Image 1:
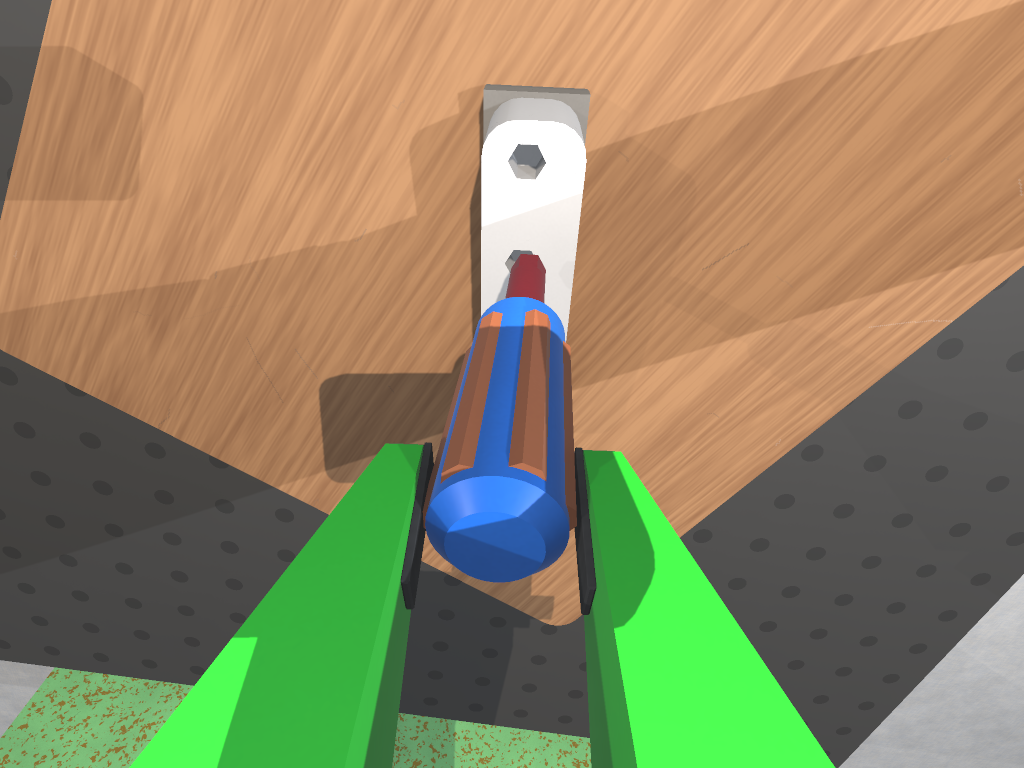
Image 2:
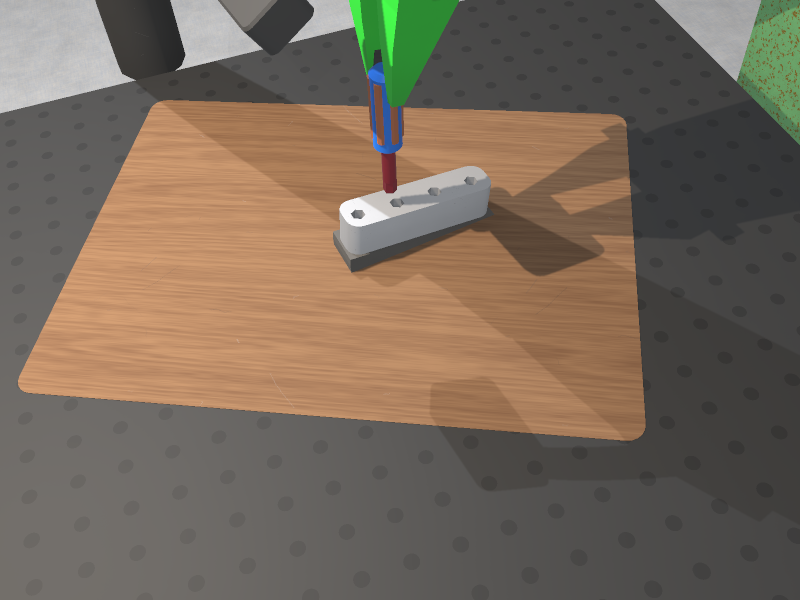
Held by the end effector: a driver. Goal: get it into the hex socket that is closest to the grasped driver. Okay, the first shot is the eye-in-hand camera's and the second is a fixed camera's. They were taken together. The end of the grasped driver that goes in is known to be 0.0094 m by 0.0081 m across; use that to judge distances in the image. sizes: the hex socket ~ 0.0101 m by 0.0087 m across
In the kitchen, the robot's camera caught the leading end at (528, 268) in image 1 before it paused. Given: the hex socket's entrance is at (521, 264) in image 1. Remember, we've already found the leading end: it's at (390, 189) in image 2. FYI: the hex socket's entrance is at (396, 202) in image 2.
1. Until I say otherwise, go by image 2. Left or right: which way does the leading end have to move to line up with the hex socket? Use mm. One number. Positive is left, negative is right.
-5.0
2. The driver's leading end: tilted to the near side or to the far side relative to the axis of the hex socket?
Far side
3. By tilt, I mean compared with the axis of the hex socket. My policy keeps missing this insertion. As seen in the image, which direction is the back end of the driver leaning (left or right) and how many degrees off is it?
Left, 4 degrees
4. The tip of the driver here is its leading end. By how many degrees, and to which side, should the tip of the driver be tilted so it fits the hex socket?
4° to the left
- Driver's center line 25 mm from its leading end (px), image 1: (524, 306)
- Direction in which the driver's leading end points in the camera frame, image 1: [0.07, -0.53, 0.84]
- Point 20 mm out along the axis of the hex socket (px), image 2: (398, 180)
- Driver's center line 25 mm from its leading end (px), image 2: (388, 162)
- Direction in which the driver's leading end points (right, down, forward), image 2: [0.03, 0.61, 0.79]
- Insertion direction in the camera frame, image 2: [-0.04, 0.67, 0.74]
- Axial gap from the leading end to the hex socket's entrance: 11.6 mm
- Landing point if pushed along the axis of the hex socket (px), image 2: (389, 202)
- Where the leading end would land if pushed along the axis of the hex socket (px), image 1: (529, 250)
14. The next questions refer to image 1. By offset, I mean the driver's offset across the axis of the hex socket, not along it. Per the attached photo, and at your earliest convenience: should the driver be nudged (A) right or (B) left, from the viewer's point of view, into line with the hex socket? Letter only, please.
B
